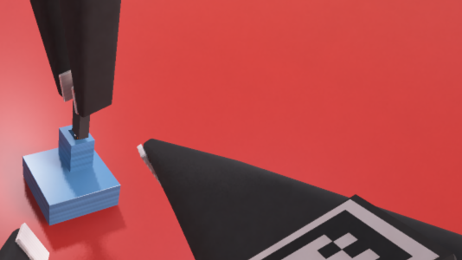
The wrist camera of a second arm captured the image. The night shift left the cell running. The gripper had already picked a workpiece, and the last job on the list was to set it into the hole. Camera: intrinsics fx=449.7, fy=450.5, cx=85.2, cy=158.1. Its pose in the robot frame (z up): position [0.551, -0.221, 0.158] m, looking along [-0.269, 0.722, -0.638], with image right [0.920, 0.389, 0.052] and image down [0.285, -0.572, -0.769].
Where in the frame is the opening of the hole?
[76, 133]
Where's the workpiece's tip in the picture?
[80, 134]
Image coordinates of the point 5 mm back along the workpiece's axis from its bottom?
[80, 125]
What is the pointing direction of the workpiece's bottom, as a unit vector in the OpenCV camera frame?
[-0.05, 0.77, 0.64]
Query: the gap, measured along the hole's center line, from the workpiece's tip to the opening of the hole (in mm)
2 mm
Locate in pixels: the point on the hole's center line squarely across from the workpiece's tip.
[76, 130]
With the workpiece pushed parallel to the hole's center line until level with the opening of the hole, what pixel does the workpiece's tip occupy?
[79, 137]
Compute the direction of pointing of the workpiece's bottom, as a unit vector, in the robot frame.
[0.00, 0.00, -1.00]
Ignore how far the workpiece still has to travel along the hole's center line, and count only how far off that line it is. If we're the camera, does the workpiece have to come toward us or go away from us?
away from us
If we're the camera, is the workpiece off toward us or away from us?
toward us
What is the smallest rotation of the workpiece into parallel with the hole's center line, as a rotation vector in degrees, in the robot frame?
[0, 0, 0]
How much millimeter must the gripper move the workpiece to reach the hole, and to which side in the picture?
2 mm to the left
